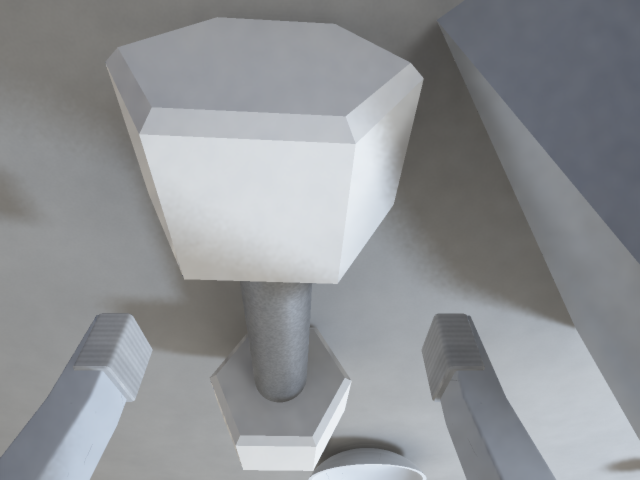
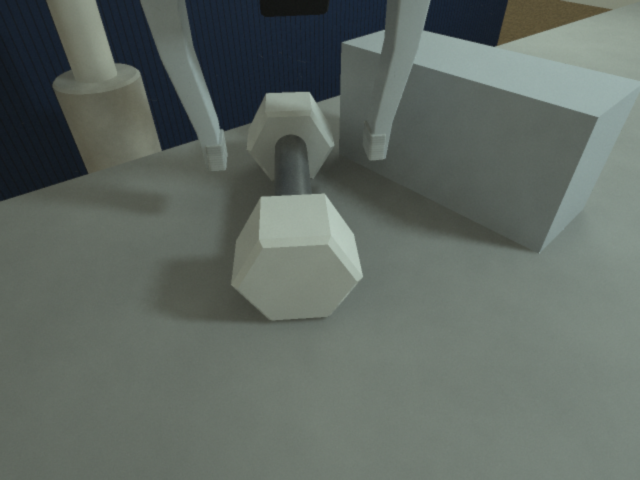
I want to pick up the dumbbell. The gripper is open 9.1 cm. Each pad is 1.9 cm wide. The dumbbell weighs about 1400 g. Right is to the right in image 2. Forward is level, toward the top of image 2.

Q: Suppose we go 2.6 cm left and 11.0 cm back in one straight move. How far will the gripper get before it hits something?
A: About 8.2 cm
